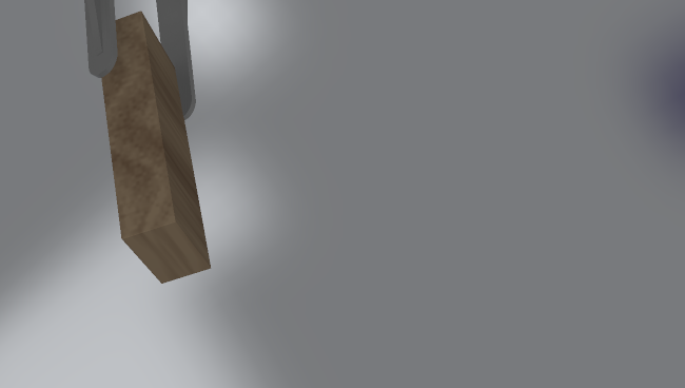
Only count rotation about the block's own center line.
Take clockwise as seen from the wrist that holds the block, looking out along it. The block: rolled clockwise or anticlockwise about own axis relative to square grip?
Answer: anticlockwise

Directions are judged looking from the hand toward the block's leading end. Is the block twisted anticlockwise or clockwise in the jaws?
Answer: anticlockwise

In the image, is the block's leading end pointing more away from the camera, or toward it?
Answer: toward

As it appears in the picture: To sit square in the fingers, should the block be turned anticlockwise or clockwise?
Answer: anticlockwise
